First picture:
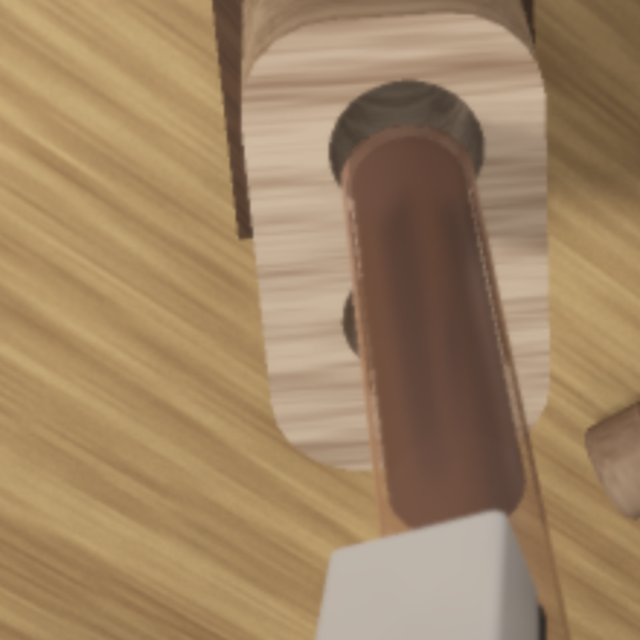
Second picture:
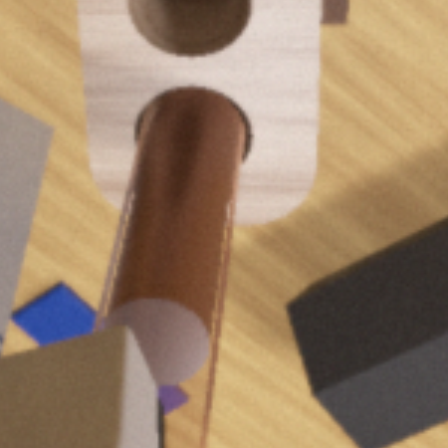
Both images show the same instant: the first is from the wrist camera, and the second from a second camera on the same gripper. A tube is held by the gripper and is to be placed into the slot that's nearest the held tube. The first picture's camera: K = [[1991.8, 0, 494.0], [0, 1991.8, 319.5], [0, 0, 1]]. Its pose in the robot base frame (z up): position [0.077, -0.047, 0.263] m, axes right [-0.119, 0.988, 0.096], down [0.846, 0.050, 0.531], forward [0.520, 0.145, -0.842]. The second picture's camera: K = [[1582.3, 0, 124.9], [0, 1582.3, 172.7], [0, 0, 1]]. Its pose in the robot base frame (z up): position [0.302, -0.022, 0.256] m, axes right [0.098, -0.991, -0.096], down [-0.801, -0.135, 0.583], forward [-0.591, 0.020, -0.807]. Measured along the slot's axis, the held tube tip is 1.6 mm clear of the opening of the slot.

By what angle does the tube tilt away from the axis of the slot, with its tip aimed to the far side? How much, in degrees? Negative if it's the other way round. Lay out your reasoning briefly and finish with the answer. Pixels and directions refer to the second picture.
If it were straight, the tube would be seen about 34° from end-on
It's seen about 29° from end-on
Its rear end leans 34 - 29 = 5° to the near side, so its tip points to the far side
=> 5
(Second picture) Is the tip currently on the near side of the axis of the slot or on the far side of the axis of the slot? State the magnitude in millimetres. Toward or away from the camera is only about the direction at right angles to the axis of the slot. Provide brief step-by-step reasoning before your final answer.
The second picture: tip at [193, 129], slot at [193, 135]
The first picture: tip at [407, 176], slot at [406, 151]
Let g be the gap along the axis, d the offset away from the second picture's camera, and s the offset to the right in the second picture
s ≈ -0.1 mm
In the second picture it looks -0.9 mm out along the axis: 0.57 g + 0.82 d = -0.9
In the first picture it looks 2.7 mm out along the axis: 0.46 g - 0.87 d - 0.16 s = 2.7
Solving: g = 1.6 mm, d = -2.2 mm
=> 2.2 mm to the near side
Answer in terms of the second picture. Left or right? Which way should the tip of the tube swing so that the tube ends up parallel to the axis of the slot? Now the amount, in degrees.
2 degrees left
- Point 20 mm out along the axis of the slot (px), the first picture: [418, 243]
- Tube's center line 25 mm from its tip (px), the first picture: [429, 316]
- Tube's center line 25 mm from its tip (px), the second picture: [176, 224]
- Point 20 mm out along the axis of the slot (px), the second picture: [184, 221]
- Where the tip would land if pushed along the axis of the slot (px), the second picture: [194, 123]
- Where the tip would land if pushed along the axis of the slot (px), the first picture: [406, 169]
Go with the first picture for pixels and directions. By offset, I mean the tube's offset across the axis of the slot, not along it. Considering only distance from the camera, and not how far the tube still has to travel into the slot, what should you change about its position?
Move it closer to the camera
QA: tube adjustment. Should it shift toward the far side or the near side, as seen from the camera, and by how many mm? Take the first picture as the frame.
Near side, 2.2 mm
